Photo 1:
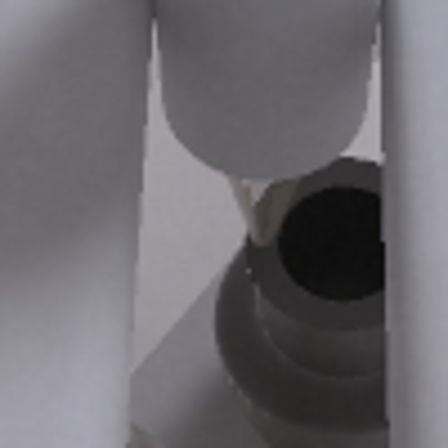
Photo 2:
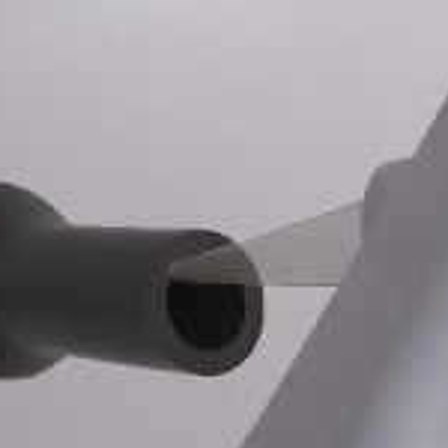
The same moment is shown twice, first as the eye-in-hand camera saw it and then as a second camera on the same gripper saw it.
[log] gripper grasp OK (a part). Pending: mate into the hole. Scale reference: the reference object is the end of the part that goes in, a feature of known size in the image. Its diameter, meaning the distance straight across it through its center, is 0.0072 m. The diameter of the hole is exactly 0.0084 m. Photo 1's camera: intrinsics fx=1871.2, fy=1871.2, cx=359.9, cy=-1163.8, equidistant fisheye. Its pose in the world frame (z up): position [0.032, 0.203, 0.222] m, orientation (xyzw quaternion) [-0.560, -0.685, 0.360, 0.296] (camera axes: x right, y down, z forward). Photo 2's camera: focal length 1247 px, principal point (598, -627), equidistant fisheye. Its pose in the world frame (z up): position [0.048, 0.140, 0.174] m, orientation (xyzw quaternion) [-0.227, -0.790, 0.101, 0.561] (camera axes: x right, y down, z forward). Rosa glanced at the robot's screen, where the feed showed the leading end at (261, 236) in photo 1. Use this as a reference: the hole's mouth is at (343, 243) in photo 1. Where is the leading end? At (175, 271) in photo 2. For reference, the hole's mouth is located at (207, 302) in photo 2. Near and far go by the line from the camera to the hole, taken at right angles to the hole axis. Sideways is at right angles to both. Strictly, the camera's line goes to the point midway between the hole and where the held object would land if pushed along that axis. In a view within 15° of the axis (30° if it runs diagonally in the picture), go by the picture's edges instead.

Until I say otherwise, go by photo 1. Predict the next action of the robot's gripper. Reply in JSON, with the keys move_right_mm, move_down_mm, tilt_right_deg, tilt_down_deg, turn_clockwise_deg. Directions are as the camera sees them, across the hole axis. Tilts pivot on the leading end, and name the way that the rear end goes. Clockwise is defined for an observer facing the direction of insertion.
{"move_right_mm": 5.2, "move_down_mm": 0.1, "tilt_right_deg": -3, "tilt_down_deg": 10, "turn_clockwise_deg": 0}
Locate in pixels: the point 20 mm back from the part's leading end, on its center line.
(264, 110)
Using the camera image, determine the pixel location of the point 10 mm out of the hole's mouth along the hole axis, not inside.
(342, 210)
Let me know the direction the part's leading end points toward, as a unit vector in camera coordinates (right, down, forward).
[-0.05, 0.91, 0.42]
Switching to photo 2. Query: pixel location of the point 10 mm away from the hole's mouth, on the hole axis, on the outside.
(295, 307)
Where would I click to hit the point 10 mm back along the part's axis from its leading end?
(274, 259)
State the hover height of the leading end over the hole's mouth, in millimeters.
2
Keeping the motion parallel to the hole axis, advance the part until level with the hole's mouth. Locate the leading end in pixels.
(162, 270)
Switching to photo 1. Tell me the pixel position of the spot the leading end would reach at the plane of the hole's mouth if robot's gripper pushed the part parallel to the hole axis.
(262, 241)
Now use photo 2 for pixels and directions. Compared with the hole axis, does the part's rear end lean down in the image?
No
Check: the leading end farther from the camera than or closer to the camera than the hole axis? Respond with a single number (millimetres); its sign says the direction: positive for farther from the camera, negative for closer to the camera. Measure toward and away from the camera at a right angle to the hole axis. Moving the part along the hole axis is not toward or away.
-5
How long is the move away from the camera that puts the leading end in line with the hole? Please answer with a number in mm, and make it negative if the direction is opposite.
5
